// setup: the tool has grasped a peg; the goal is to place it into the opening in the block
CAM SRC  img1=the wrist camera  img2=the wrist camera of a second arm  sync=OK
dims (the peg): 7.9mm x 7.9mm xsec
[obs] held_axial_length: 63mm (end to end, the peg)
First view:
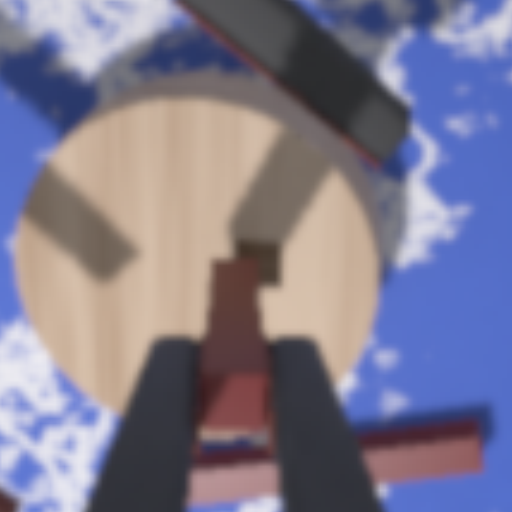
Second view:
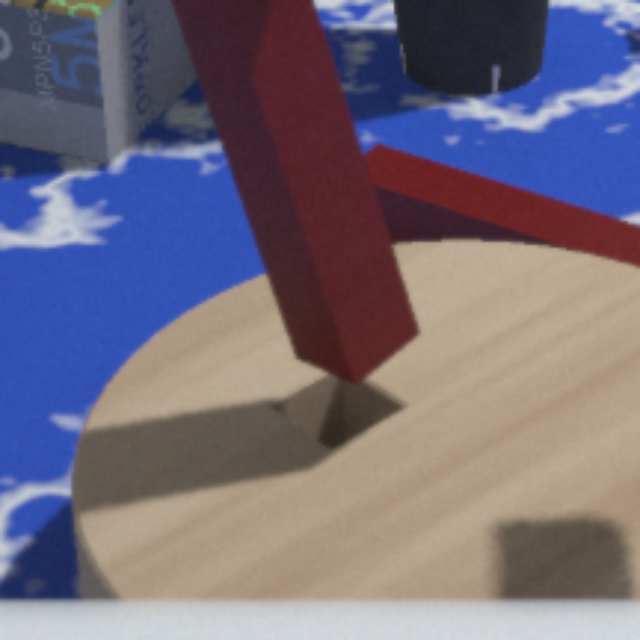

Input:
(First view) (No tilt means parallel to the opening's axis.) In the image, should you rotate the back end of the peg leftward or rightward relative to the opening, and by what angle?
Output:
Leftward, 5°
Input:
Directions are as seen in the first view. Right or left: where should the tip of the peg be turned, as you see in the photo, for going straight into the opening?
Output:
right
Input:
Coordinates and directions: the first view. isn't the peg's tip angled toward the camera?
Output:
no
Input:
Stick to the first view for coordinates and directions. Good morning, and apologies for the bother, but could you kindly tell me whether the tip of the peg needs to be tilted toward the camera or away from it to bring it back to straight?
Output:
Toward
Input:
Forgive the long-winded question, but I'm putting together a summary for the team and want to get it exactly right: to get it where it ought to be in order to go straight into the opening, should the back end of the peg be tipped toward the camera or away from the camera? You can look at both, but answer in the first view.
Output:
Away
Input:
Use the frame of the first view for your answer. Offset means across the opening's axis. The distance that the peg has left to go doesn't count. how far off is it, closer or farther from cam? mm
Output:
farther, 1.2 mm
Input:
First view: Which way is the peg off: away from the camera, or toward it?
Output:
away
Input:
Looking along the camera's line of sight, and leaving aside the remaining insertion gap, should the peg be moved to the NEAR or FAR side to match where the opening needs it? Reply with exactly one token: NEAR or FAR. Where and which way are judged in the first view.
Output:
NEAR
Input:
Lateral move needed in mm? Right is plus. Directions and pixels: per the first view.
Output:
2.7 mm
